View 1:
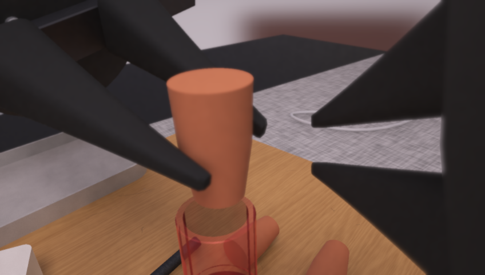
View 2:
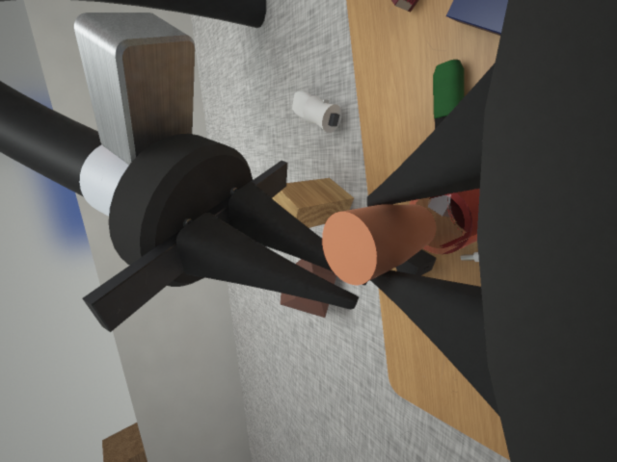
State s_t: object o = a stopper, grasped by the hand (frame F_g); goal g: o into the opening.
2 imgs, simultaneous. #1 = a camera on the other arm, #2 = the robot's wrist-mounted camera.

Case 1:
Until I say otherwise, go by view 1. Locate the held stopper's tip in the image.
[219, 192]

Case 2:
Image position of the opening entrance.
[215, 213]

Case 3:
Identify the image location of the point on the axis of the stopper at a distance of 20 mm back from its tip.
[215, 140]

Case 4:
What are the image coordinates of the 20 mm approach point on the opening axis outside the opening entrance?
[211, 166]

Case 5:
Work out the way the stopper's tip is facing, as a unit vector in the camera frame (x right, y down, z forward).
[0.03, 0.89, 0.45]

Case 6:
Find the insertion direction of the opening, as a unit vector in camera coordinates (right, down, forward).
[0.03, 0.89, 0.45]

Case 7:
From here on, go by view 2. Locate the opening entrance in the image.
[435, 221]

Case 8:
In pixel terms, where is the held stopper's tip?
[415, 225]

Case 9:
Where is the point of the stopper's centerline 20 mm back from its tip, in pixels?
[384, 236]

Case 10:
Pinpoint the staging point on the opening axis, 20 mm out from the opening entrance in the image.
[408, 230]

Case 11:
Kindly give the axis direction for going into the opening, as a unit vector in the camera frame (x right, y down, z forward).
[0.79, -0.20, 0.58]

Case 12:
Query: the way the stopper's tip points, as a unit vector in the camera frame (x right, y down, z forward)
[0.79, -0.20, 0.58]

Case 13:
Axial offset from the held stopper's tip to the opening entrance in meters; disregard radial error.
0.0107 m

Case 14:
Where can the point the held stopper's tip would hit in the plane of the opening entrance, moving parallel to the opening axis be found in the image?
[429, 221]

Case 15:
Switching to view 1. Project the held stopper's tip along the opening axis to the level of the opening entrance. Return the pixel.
[221, 216]

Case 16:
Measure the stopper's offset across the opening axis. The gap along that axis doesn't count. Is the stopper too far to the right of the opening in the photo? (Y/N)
Y

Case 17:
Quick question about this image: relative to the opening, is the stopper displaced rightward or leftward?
It's displaced rightward.

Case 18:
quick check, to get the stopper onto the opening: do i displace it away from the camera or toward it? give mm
away from the camera, 2.2 mm
